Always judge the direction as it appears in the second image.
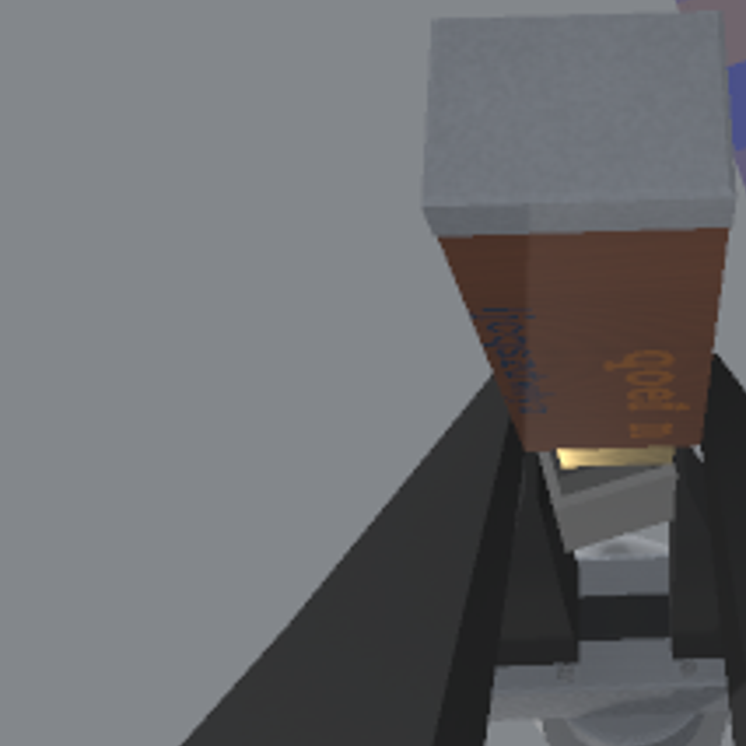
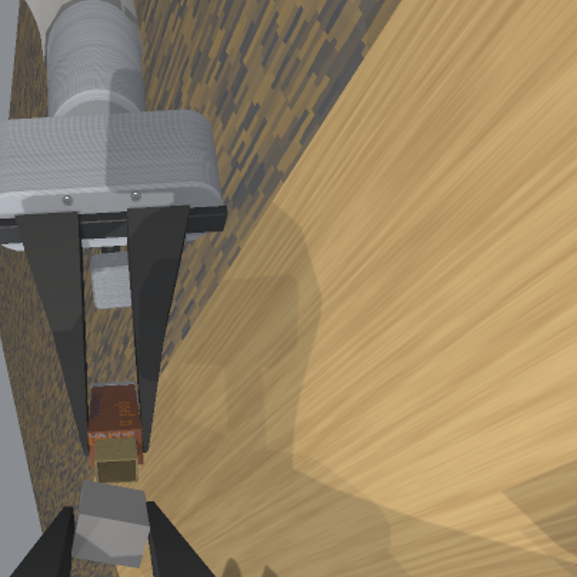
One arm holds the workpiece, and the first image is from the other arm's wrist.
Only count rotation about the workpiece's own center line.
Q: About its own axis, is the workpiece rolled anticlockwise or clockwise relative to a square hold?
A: Clockwise
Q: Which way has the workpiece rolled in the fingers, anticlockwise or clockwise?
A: Clockwise
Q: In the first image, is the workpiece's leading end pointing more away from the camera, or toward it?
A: Toward
